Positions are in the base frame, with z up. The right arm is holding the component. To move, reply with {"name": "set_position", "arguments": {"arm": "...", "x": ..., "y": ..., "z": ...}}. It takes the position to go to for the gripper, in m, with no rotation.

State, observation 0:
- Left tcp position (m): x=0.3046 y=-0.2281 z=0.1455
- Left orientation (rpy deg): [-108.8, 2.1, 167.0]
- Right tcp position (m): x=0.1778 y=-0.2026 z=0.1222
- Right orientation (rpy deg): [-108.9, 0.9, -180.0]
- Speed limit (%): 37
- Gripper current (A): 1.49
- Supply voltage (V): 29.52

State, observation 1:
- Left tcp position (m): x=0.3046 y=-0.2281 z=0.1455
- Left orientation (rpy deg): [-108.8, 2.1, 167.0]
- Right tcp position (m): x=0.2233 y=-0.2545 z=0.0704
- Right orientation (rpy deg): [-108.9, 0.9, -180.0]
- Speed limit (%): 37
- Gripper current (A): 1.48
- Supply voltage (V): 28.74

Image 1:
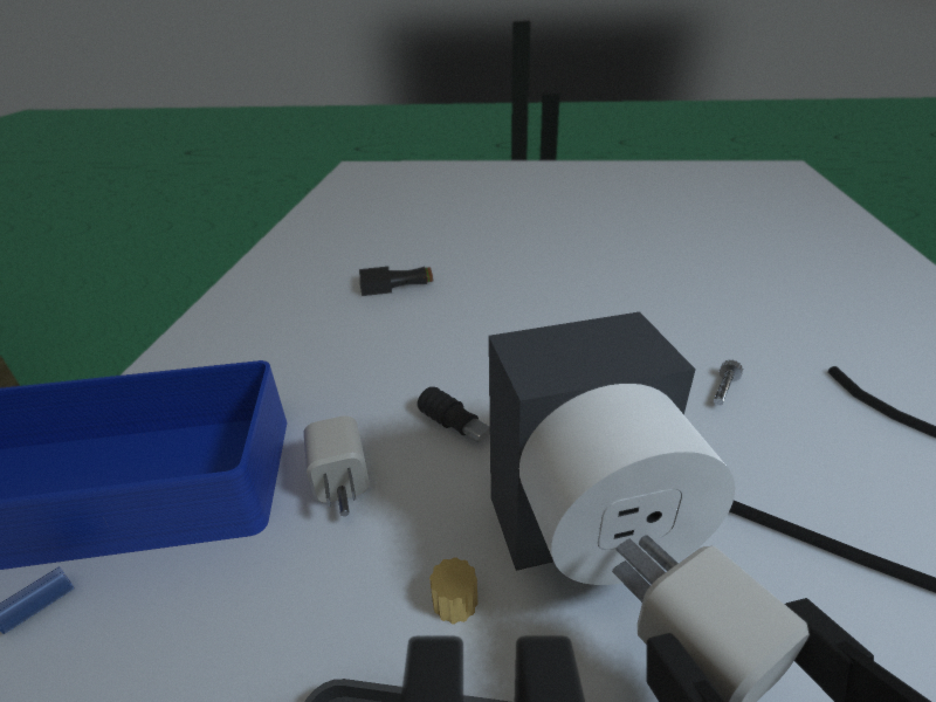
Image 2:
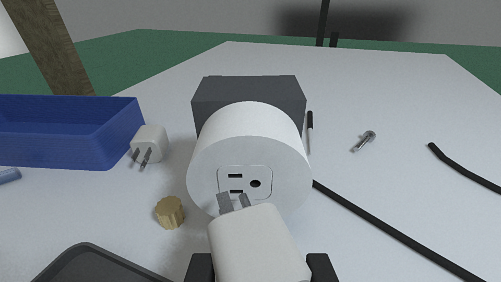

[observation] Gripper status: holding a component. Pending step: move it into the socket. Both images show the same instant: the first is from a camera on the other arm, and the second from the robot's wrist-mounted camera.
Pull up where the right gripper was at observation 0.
x=0.1778 y=-0.2026 z=0.1222

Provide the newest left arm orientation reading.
[-108.8, 2.1, 167.0]
